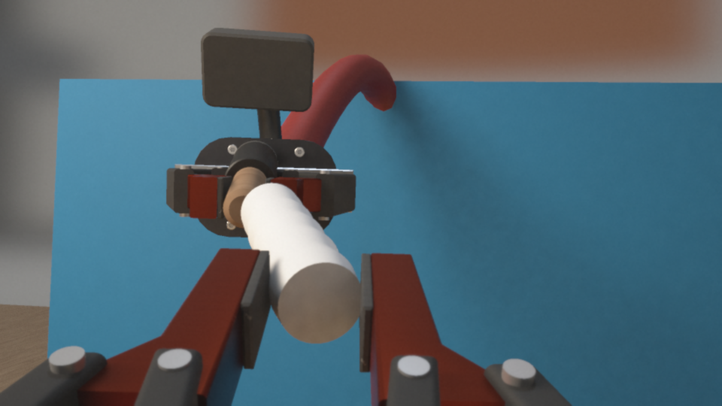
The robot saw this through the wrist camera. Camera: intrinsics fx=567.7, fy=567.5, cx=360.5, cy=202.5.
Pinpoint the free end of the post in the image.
(243, 209)
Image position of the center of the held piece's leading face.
(271, 212)
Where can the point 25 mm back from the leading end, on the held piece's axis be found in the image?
(283, 234)
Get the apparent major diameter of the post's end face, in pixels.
30 px
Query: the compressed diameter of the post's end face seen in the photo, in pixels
28 px
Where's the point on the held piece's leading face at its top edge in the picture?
(270, 183)
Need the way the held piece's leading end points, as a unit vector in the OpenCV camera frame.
[-0.29, -0.24, 0.93]
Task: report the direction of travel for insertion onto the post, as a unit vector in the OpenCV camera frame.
[-0.14, -0.24, 0.96]
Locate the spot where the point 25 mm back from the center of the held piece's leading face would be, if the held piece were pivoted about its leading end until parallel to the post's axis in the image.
(269, 234)
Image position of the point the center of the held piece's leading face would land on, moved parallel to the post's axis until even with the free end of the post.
(271, 208)
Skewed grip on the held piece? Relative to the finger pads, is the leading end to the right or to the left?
Left
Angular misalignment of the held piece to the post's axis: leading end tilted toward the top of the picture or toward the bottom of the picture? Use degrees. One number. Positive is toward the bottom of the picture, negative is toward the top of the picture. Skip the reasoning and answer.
0
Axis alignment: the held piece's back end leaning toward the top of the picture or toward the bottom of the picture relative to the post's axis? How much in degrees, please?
0°
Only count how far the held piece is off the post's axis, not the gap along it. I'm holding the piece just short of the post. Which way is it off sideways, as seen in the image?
Right.
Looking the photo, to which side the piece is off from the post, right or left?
Right
